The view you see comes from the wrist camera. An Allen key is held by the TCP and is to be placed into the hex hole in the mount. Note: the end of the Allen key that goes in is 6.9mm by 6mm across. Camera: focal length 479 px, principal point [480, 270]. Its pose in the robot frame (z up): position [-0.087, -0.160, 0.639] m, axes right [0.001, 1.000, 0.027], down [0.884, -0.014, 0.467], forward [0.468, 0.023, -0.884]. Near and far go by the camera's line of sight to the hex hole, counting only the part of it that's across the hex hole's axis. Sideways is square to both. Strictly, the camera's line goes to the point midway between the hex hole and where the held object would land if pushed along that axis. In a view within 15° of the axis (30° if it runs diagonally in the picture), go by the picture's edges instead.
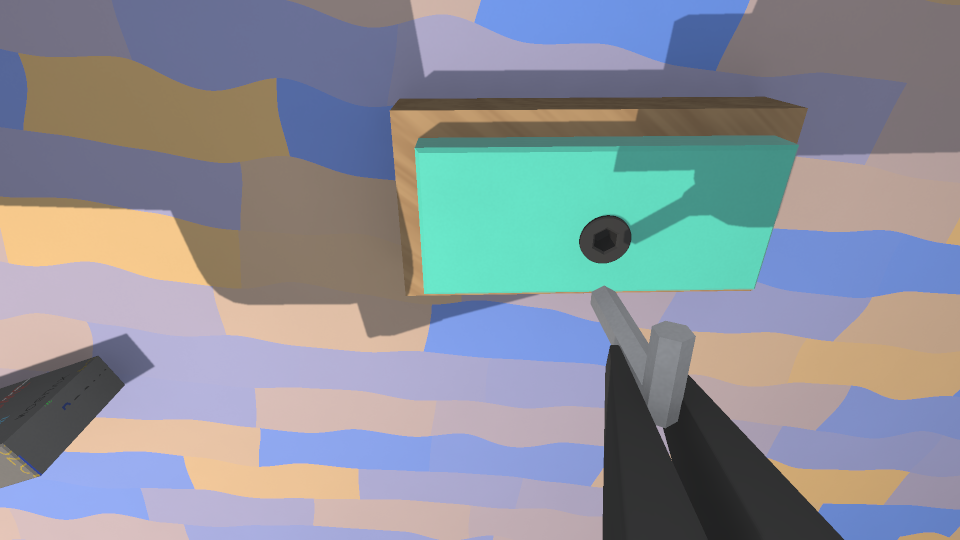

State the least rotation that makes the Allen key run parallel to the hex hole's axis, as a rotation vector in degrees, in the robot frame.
[0, 4, 0]
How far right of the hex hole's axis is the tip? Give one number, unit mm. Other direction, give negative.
-8.0
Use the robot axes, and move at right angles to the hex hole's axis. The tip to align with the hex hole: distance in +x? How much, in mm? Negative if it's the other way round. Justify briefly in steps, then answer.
Move right ≈ 8.0 mm, along [-0.52, 0.85, 0.00]
Move away from the camera ≈ -2.0 mm, along [0.85, 0.52, 0.00]
x: 8.0 × -0.52 + -2.0 × 0.85 = -5.9 mm
Answer: -5.9
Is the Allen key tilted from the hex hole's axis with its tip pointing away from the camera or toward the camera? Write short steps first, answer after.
Tip at [602, 296]
30 mm back along its center line: [641, 365]
If it were straight, that would be at [640, 374]
The difference has a component of 7.2 px toward the camera
At about 3.85 px/mm, that's 7.2 / 3.85 = 1.9 mm
Its back end leans asin(1.9 / 30) = 4° that way, so its tip points away from the camera
Answer: Away
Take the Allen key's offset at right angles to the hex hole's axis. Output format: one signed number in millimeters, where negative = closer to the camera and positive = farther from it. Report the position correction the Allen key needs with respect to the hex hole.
-2.0
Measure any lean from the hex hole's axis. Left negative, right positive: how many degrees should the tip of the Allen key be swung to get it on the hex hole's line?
2°
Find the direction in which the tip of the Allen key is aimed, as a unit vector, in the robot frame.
[0.07, 0.00, -1.00]
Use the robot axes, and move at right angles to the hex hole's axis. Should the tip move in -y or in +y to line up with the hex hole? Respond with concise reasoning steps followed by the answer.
Move right ≈ 8.0 mm, along [-0.52, 0.85, 0.00]
Move away from the camera ≈ -2.0 mm, along [0.85, 0.52, 0.00]
y: 8.0 × 0.85 + -2.0 × 0.52 = 5.8 mm
Answer: +y
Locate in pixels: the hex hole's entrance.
[606, 241]
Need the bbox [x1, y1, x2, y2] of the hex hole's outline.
[594, 230, 617, 251]
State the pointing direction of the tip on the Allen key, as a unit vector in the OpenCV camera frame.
[-0.03, -0.40, 0.92]
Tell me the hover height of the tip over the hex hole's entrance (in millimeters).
21.2 mm
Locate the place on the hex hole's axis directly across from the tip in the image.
[628, 276]
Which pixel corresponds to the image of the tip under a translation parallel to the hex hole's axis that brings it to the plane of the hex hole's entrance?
[584, 259]
